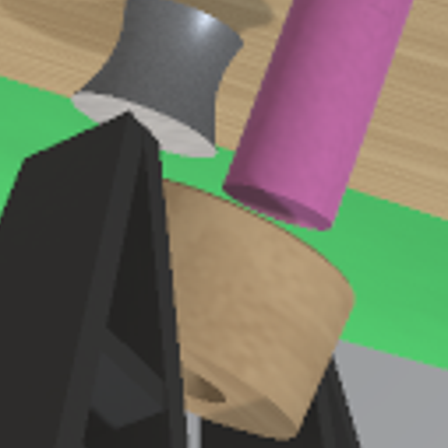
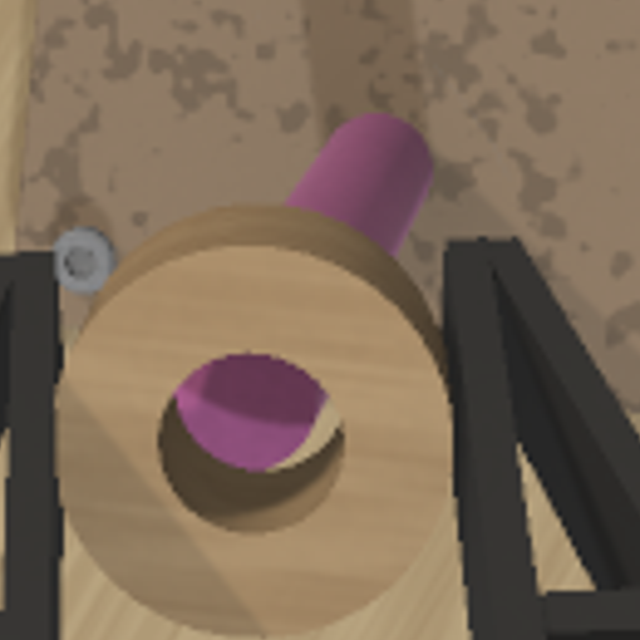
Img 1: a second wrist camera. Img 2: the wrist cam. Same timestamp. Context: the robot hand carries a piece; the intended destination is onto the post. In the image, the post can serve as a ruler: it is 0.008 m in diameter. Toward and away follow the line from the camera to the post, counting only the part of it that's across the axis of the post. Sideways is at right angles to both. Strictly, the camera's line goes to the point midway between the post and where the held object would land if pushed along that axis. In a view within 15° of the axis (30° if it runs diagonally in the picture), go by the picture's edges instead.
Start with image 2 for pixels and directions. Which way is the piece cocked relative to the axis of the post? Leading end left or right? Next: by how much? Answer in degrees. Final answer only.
Left, 5.4°

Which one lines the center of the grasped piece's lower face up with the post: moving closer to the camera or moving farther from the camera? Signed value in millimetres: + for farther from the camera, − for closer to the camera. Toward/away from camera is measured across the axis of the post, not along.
2.2

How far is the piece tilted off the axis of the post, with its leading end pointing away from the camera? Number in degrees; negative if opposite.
3.8

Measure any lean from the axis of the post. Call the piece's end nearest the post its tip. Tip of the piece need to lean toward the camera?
Yes
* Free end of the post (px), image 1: (276, 207)
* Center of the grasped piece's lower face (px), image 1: (228, 241)
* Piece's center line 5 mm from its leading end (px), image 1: (197, 306)
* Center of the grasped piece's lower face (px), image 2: (261, 386)
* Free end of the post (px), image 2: (241, 396)
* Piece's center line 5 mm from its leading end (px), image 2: (256, 414)
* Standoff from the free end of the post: 3.5 mm
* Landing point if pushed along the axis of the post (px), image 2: (271, 367)
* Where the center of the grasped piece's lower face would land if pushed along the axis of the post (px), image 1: (245, 195)

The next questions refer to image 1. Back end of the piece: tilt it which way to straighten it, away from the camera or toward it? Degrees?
Away from the camera, 4.6°
